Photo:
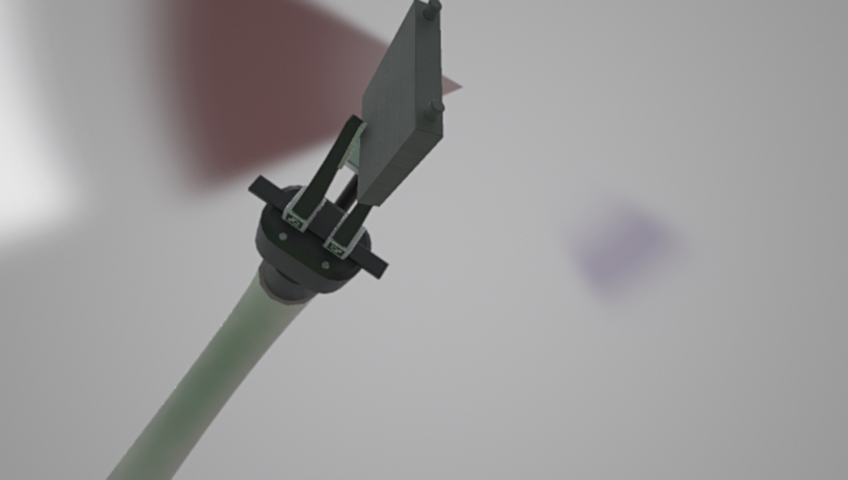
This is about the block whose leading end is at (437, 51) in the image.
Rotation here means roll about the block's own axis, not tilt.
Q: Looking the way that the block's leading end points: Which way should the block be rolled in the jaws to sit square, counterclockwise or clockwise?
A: counterclockwise

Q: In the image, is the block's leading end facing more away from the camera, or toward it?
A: toward

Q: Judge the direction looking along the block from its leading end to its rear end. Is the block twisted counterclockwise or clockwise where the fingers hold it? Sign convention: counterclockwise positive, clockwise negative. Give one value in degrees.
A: 29

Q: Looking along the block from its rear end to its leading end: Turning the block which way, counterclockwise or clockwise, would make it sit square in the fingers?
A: counterclockwise
